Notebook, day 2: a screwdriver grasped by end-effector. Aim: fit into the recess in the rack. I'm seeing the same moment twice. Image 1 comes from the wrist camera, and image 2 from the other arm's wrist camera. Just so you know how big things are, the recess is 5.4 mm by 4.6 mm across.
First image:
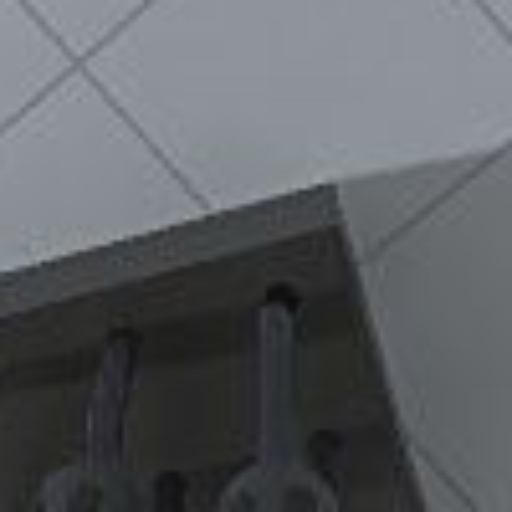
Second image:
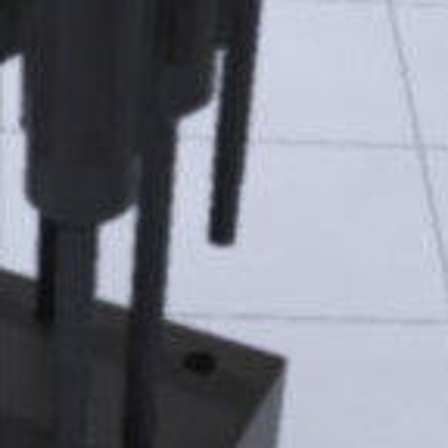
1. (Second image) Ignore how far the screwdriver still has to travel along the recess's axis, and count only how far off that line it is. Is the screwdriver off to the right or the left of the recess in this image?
The right

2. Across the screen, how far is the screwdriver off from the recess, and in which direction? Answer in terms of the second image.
1.3 mm to the right

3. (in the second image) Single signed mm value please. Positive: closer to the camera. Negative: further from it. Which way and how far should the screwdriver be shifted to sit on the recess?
3.4

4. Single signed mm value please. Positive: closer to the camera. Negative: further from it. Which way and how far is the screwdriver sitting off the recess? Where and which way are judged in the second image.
-3.4
